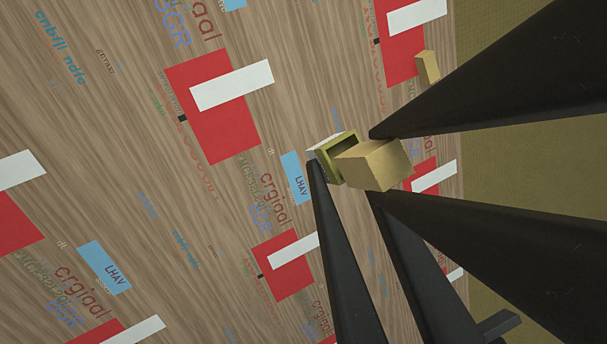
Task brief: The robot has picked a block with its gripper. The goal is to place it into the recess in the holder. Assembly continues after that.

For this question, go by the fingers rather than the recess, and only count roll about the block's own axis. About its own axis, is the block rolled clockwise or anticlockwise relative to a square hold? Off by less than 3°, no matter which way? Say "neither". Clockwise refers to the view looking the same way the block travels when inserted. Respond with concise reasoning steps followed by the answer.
Across its tip, its midline runs from [346, 150] to [361, 178]
Square in the fingers, that would run from [354, 148] to [353, 181]
So it's rolled about 30° anticlockwise
So: anticlockwise

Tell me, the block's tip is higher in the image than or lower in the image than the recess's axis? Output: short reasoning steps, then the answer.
Tip at [354, 164], recess at [347, 157]
Gap along the axis ≈ 2.9 mm
Pushed straight in, it lands at [351, 164]
Its miss has a component of 7.5 px toward the bottom of the picture
Scale that way ≈ 2.12 px/mm
Offset = 7.5 / 2.12 = 3.5 mm
So: lower

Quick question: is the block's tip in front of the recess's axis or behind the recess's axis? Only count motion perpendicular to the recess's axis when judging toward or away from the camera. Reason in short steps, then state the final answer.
Tip at [354, 164], recess at [347, 157]
Gap along the axis ≈ 2.9 mm
Pushed straight in, it lands at [351, 164]
Its miss has a component of 3.6 px away from the viewer
Scale that way ≈ 1.98 px/mm
Offset = 3.6 / 1.98 = 1.8 mm
So: behind
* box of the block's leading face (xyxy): [332, 142, 374, 187]
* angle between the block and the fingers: 0°
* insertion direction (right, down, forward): [-0.25, -0.03, 0.97]
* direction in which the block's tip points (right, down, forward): [-0.25, -0.03, 0.97]
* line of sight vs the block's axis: 23°
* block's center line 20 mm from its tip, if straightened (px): [373, 164]
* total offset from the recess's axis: 4.0 mm
